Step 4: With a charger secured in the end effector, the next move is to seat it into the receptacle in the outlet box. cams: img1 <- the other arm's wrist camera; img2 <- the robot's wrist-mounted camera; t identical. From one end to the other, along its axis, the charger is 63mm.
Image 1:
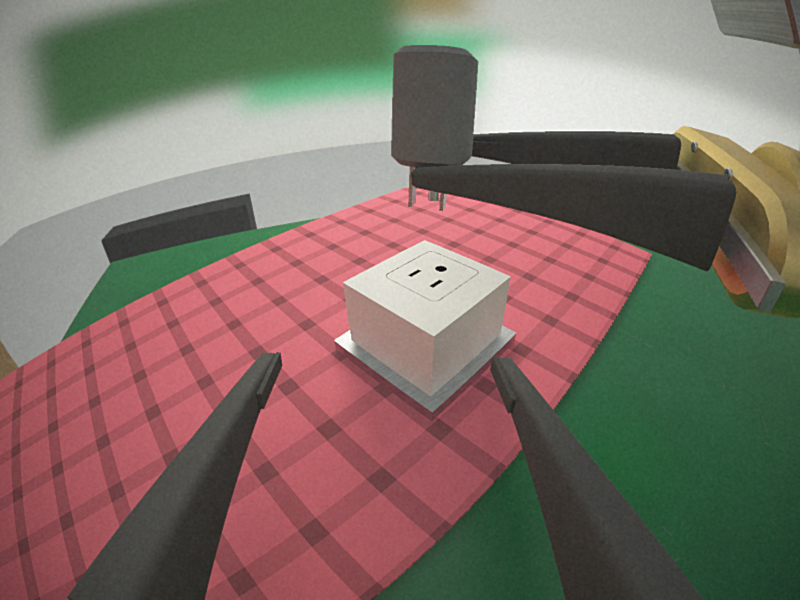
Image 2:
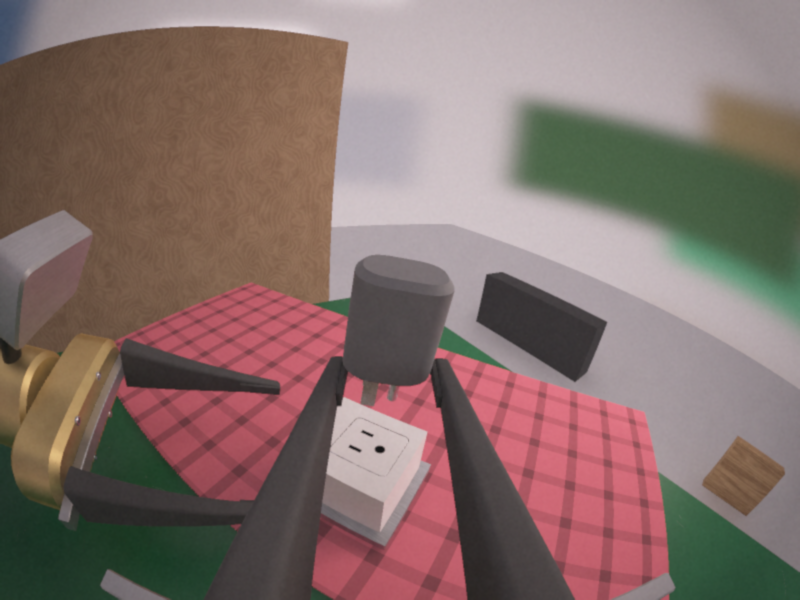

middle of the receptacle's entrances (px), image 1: x=432, y=273
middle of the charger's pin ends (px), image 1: x=430, y=204
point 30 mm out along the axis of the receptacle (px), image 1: x=434, y=211
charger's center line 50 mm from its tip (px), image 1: x=436, y=83
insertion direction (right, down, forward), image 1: [0.02, 0.81, 0.59]
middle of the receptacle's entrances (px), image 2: x=369, y=444
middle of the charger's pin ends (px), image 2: x=378, y=397
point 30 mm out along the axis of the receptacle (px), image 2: x=372, y=403
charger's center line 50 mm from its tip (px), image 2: x=399, y=300
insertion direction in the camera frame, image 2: [-0.10, 0.90, 0.42]
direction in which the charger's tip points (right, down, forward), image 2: [-0.19, 0.88, 0.44]
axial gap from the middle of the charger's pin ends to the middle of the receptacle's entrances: 32 mm
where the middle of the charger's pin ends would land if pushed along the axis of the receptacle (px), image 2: x=375, y=441
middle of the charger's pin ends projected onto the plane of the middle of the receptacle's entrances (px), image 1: x=429, y=270
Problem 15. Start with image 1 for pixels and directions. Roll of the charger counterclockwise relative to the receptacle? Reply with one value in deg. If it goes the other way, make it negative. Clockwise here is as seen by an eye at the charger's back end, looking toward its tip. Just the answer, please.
27
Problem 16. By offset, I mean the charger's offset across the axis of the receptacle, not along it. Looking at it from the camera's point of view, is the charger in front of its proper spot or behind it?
behind
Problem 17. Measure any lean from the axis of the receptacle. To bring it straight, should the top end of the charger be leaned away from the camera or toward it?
Lean it 5 degrees toward the camera.
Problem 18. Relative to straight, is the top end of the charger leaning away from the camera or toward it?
It leans 5 degrees away from the camera.
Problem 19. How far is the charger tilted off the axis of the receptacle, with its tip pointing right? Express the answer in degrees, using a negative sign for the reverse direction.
-3
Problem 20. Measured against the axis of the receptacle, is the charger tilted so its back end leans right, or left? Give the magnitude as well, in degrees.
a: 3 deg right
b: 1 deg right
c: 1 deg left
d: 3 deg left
a
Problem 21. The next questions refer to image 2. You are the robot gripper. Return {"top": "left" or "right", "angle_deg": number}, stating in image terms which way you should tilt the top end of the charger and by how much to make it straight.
{"top": "left", "angle_deg": 5}
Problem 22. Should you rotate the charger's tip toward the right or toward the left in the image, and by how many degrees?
Toward the right, 5°
